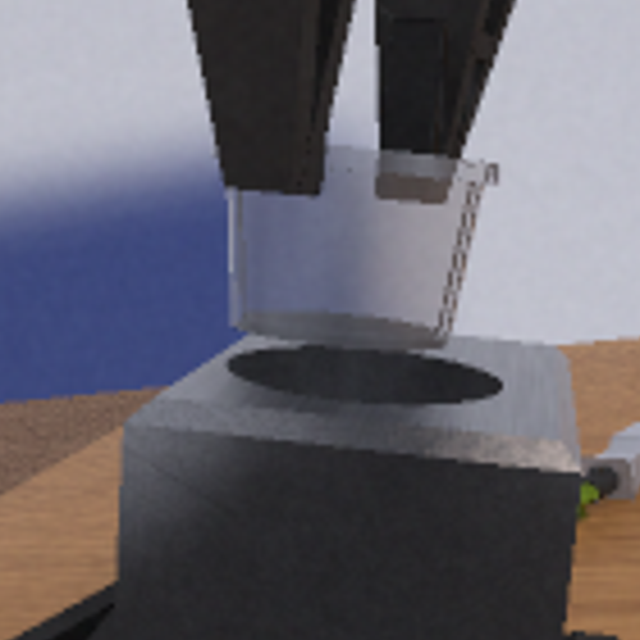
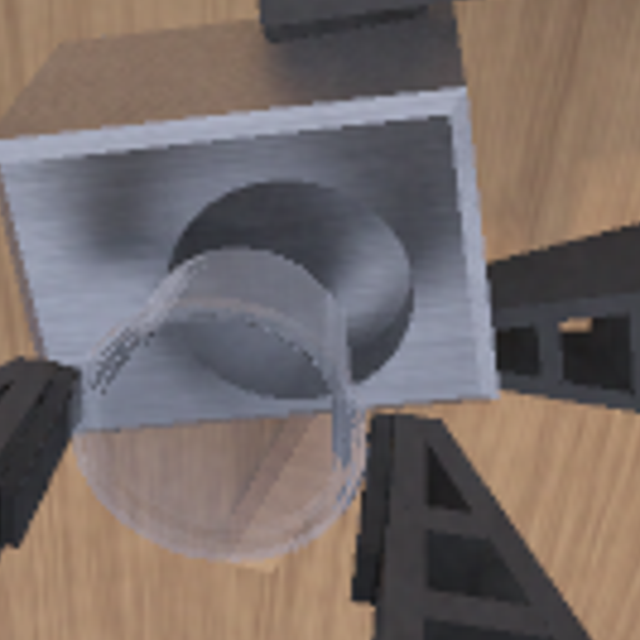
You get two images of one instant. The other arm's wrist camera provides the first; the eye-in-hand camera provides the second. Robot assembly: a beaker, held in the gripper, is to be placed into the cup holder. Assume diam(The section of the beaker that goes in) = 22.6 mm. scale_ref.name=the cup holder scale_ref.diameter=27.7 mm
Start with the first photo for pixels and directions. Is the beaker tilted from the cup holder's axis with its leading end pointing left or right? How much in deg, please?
1 deg left

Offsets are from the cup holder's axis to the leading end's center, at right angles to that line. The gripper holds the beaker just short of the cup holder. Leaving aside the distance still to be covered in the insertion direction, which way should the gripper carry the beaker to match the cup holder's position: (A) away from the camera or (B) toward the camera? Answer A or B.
B
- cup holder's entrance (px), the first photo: (365, 372)
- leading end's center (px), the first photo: (340, 333)
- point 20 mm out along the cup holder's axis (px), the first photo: (382, 173)
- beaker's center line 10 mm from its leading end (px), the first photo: (349, 238)
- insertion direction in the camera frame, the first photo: [-0.09, 0.98, 0.18]
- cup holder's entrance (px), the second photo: (289, 293)
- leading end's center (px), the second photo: (245, 339)
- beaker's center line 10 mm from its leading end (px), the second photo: (231, 389)
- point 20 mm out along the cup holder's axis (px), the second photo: (274, 394)
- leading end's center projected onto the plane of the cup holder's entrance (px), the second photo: (248, 326)
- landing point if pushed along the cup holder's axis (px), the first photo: (338, 359)
